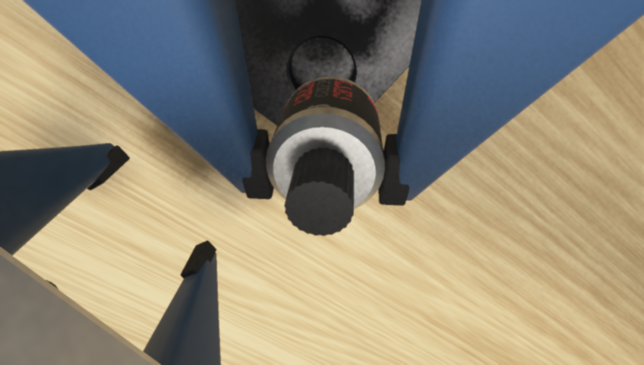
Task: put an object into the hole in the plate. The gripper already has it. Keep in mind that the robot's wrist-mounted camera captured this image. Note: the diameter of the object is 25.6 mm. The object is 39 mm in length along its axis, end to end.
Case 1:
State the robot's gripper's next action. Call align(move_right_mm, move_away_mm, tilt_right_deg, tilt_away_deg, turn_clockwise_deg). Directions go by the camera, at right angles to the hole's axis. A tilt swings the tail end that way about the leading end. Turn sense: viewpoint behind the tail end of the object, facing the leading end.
align(-5.9, 4.3, 0, -1, 0)
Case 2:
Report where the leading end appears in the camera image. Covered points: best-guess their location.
(331, 120)
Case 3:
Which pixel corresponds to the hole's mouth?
(321, 73)
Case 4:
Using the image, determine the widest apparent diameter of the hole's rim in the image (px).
67 px
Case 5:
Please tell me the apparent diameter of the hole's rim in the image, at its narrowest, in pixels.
65 px
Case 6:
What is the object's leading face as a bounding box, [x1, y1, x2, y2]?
[292, 81, 370, 154]
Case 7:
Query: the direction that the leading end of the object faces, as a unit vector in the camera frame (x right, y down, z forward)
[0.08, -0.57, 0.82]
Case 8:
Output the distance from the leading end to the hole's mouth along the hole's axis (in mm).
54 mm
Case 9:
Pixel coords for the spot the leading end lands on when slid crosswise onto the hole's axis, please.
(307, 130)
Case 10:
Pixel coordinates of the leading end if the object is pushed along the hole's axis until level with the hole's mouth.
(337, 65)
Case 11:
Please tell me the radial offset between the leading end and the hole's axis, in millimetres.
7 mm
